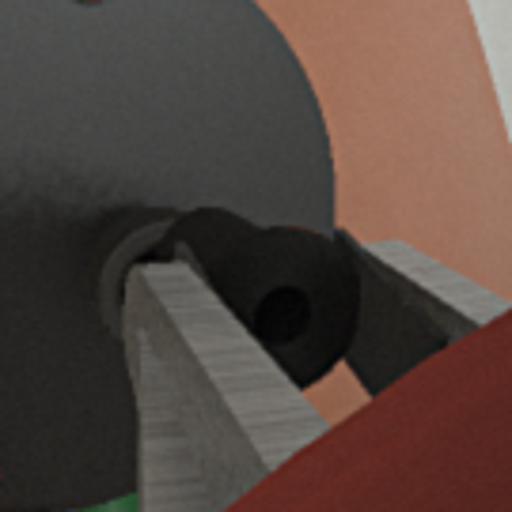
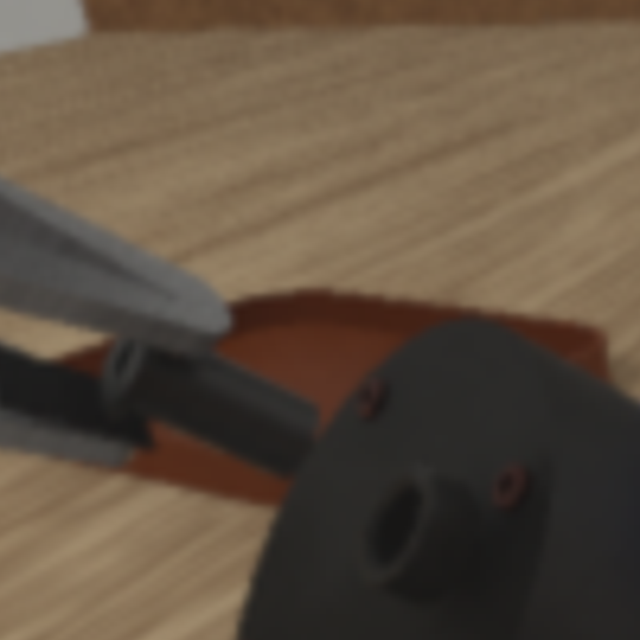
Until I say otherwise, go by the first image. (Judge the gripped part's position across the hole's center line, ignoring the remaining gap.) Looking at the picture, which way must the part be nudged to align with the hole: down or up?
Down
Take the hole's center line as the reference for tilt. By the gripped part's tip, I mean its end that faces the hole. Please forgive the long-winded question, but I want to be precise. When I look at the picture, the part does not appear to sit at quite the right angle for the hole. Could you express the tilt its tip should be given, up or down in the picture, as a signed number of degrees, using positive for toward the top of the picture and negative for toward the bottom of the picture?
+4°
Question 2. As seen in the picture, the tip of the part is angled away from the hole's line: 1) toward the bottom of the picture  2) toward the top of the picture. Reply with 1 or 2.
1
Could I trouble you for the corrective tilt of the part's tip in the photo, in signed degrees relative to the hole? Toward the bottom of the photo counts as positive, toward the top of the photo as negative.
-4°
